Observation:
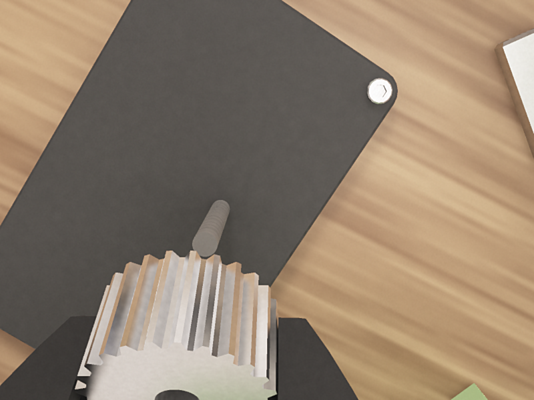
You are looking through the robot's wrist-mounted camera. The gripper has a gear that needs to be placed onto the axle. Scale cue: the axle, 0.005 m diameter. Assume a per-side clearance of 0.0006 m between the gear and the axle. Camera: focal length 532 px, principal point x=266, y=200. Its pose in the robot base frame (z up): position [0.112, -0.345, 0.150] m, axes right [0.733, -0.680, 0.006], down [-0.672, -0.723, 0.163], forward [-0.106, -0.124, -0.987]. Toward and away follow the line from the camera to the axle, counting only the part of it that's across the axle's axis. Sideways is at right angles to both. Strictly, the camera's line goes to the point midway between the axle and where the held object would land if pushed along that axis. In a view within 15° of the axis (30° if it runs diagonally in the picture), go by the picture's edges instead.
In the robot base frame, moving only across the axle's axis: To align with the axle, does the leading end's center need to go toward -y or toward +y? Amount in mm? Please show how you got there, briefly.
Move to the right ≈ -2.3 mm, along [0.42, -0.91, 0.00]
Move away from the viewer ≈ -4.7 mm, along [-0.91, -0.42, 0.00]
y: -2.3 × -0.91 + -4.7 × -0.42 = 4.1 mm
Answer: +y, 4.1 mm

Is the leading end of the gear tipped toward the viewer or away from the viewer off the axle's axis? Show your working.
If it were straight, the gear would be seen about 22° from end-on
It's seen about 52° from end-on
Its rear end leans 52 - 22 = 30° away from the viewer, so its leading end points toward the viewer
Answer: toward

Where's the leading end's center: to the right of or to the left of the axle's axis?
right

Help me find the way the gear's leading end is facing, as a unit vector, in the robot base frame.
[0.36, 0.36, -0.86]

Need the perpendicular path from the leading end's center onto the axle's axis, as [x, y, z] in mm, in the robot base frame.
[3.3, 4.0, 0.0]

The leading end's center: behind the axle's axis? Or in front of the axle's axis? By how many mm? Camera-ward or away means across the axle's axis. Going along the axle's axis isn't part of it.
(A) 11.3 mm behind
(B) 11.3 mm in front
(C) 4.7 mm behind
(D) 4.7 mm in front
C

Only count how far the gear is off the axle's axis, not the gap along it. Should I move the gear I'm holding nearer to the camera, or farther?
I should move it nearer.

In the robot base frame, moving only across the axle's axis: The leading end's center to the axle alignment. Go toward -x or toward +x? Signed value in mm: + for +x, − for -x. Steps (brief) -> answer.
Move to the right ≈ -2.3 mm, along [0.42, -0.91, 0.00]
Move away from the viewer ≈ -4.7 mm, along [-0.91, -0.42, 0.00]
x: -2.3 × 0.42 + -4.7 × -0.91 = 3.3 mm
Answer: 3.3

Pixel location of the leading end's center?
x=191, y=311

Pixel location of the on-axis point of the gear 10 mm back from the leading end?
x=183, y=366

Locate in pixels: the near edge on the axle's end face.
x=209, y=233

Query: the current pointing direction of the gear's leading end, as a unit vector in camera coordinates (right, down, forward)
[0.02, -0.64, 0.77]

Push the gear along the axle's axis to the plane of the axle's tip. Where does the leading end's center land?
x=206, y=269

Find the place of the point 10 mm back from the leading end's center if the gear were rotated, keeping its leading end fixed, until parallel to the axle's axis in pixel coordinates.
x=182, y=337
